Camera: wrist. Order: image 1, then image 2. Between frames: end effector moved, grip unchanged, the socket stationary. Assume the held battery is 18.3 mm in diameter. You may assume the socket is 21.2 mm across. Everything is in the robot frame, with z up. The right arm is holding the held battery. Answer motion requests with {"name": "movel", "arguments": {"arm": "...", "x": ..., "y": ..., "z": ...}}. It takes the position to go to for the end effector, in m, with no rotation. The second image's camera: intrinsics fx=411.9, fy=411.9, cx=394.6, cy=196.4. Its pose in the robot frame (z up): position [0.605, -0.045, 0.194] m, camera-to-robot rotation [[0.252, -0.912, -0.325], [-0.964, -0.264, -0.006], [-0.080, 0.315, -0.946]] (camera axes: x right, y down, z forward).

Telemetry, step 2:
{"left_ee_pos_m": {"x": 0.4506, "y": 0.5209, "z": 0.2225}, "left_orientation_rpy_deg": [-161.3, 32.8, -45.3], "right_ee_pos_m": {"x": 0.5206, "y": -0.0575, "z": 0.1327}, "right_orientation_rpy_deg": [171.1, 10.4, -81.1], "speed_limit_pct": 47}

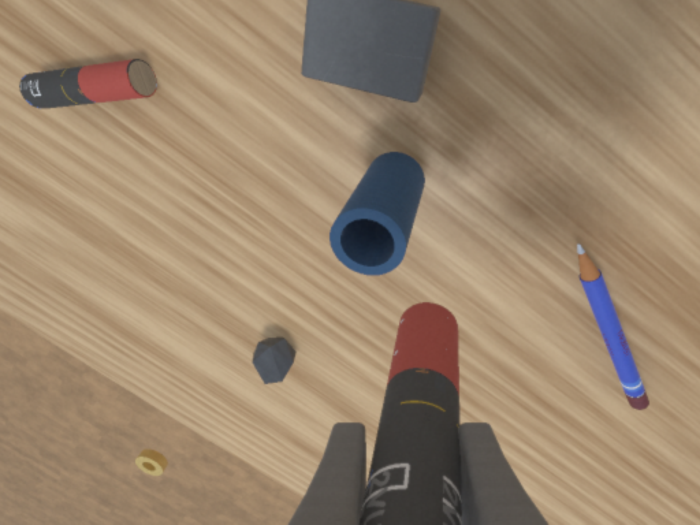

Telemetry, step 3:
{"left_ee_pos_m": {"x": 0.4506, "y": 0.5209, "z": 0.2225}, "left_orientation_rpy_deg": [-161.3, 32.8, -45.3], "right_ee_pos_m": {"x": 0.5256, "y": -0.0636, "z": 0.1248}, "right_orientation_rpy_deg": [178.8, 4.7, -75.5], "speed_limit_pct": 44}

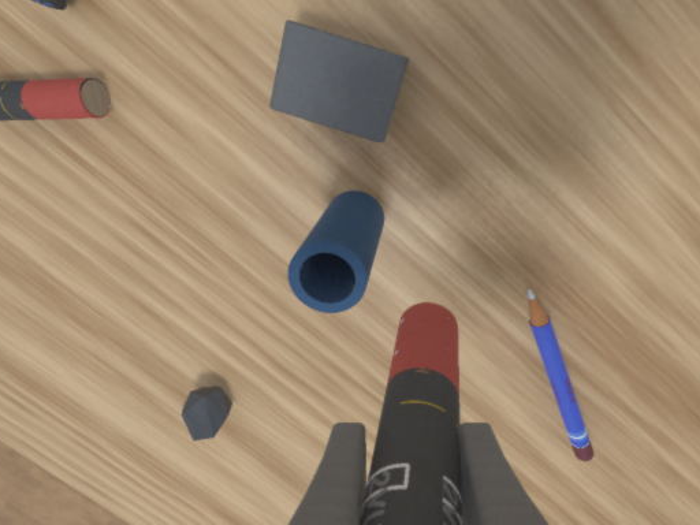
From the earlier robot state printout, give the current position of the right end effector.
{"x": 0.5256, "y": -0.0636, "z": 0.1248}

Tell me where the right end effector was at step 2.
{"x": 0.5206, "y": -0.0575, "z": 0.1327}
